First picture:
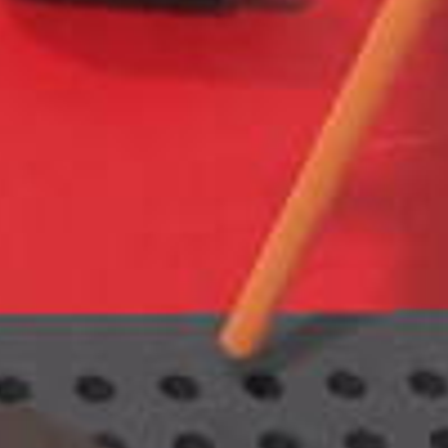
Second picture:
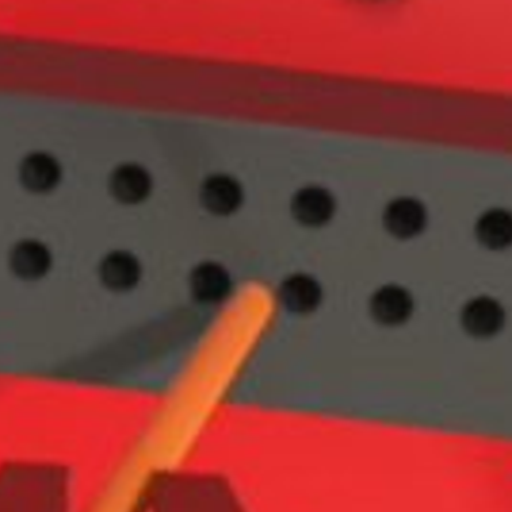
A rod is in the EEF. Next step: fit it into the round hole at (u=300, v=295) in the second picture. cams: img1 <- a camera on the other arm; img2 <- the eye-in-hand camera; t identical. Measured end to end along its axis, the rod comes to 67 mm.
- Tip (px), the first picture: [239, 344]
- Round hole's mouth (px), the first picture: [180, 385]
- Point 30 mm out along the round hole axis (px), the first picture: [221, 170]
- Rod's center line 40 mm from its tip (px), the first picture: [391, 39]
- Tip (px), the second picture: [251, 303]
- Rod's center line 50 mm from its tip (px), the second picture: [133, 485]
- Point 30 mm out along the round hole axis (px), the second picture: [319, 396]
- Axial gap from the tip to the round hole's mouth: 6.7 mm
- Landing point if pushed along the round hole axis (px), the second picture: [248, 283]
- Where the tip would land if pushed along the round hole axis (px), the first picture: [229, 388]

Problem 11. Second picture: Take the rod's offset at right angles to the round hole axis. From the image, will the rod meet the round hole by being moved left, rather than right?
No

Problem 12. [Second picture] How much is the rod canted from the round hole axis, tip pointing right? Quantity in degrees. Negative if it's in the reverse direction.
13

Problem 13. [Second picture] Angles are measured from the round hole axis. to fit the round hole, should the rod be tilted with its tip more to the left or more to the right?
left

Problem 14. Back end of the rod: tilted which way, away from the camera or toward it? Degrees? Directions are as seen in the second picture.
Toward the camera, 3°

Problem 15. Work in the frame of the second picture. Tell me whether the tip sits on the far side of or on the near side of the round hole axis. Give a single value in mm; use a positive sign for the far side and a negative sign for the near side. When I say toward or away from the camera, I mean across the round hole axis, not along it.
-2.1
